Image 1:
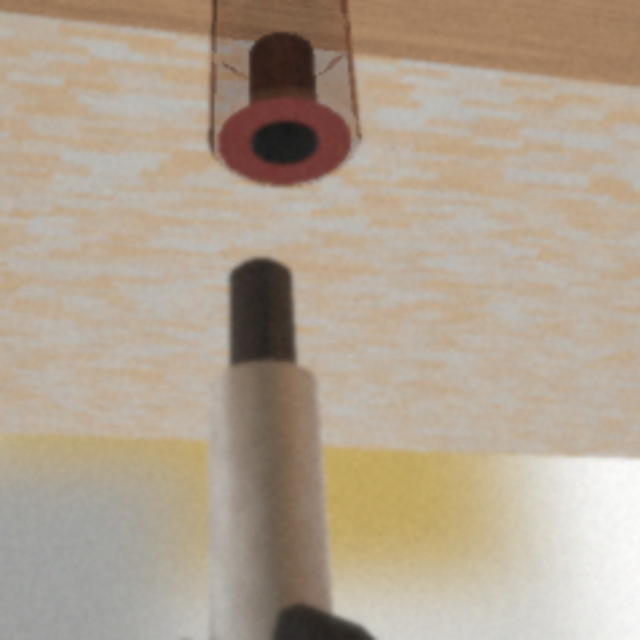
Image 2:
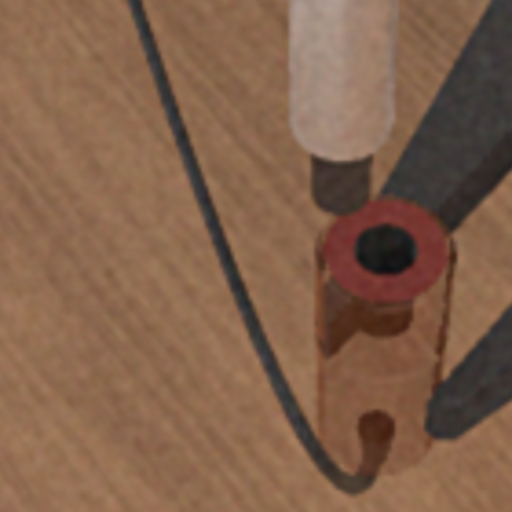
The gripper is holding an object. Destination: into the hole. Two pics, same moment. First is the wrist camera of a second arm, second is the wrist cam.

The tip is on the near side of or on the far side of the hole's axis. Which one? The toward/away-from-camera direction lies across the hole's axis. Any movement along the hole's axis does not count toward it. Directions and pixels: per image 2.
near side
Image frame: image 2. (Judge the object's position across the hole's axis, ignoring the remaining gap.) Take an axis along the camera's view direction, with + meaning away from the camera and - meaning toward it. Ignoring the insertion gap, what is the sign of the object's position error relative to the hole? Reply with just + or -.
-
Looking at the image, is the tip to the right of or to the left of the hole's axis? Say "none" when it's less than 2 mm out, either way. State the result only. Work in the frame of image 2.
left
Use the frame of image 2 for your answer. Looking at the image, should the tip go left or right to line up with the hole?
right
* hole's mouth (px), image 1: x=284, y=142
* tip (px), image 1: x=260, y=269
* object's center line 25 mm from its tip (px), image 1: x=270, y=569
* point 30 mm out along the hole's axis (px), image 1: x=296, y=463
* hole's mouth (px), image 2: x=385, y=250
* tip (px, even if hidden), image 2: x=340, y=196
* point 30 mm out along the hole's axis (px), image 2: x=396, y=39
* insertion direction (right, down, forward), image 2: [0.00, 0.66, 0.75]
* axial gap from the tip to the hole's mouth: 10.7 mm
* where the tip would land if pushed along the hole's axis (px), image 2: x=339, y=263
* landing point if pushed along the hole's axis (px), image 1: x=258, y=171
